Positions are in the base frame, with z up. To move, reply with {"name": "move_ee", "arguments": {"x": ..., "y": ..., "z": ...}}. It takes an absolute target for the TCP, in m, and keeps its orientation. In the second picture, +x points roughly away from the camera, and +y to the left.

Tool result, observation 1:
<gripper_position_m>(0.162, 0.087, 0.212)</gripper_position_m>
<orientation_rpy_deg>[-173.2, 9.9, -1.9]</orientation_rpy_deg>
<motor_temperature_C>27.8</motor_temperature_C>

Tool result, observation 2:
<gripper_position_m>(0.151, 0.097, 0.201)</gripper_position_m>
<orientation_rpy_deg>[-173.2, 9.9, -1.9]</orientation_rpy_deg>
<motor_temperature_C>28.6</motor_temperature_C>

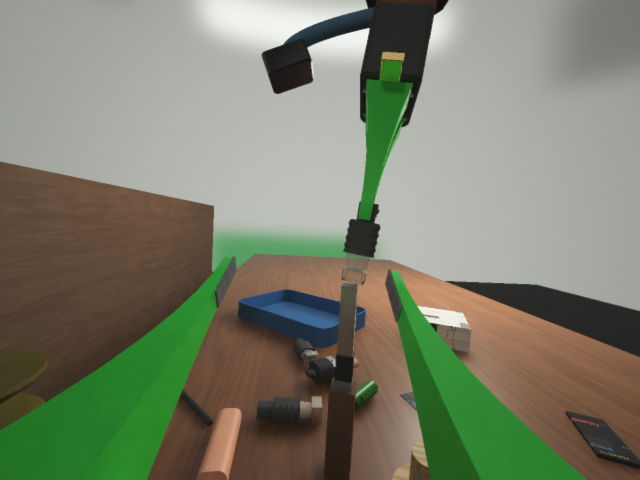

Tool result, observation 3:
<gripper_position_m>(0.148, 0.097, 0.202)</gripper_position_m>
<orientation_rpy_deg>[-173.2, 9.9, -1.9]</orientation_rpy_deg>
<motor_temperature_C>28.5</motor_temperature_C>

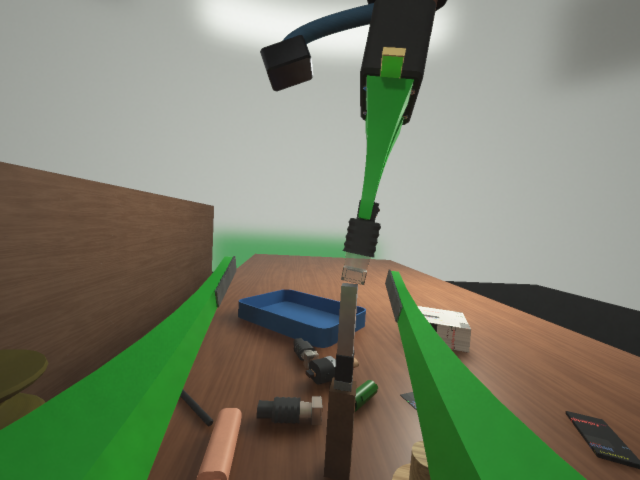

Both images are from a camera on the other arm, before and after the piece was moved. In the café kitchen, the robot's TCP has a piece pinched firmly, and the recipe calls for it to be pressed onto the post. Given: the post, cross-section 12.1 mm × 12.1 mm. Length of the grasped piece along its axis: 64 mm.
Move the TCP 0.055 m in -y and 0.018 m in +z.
{"name": "move_ee", "arguments": {"x": 0.148, "y": 0.042, "z": 0.220}}

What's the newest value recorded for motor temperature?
28.5 C
